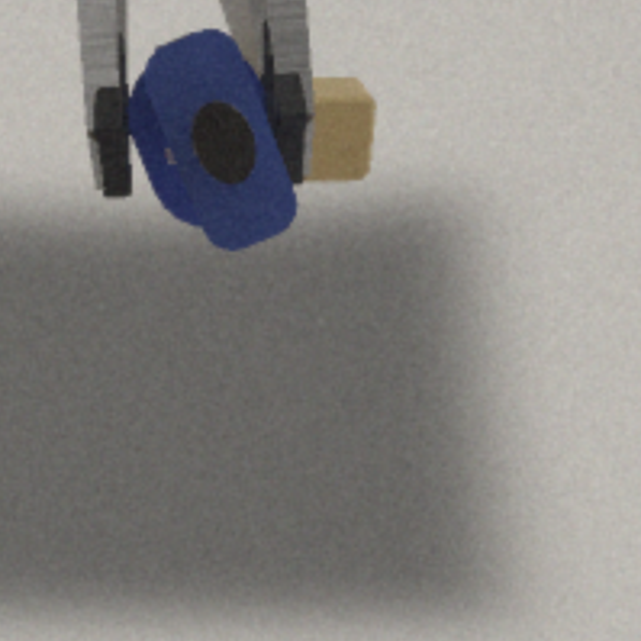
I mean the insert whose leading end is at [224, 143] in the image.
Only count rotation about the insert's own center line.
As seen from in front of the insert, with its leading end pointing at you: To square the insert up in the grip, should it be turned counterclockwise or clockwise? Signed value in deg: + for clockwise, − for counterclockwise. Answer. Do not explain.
18.4
